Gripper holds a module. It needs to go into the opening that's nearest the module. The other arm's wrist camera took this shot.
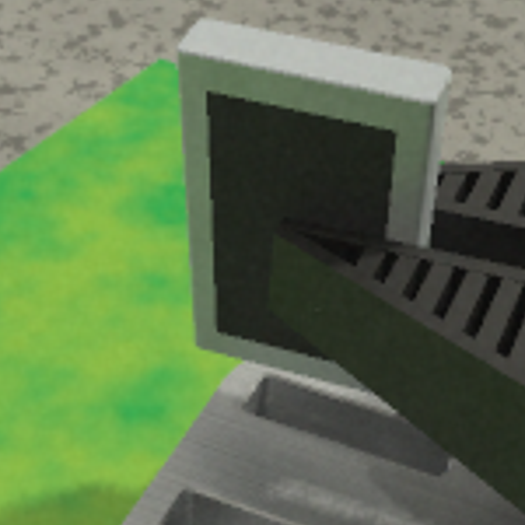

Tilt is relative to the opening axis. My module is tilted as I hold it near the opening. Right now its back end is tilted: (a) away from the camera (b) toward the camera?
b

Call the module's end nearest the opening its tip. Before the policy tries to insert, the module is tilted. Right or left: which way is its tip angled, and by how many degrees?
Right, 1.9 degrees

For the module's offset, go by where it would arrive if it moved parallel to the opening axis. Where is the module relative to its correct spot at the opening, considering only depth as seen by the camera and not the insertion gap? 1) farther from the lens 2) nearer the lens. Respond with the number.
1

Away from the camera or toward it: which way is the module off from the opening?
away

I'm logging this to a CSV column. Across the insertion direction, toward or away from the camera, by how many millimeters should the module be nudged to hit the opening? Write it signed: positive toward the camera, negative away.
3

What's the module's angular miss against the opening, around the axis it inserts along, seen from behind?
3.3 degrees counterclockwise

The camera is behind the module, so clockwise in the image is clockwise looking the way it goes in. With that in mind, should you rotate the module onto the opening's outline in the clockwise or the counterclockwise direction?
Rotate it in the clockwise direction.

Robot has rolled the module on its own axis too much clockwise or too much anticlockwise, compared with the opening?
anticlockwise

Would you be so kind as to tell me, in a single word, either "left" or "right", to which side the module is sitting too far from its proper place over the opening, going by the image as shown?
left

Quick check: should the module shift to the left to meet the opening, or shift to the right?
It should shift to the right.
